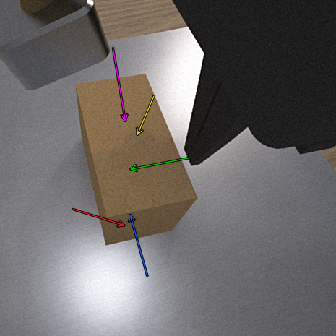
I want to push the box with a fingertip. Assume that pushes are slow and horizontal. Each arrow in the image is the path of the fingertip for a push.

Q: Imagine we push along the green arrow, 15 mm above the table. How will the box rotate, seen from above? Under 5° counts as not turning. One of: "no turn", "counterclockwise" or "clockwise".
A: no turn
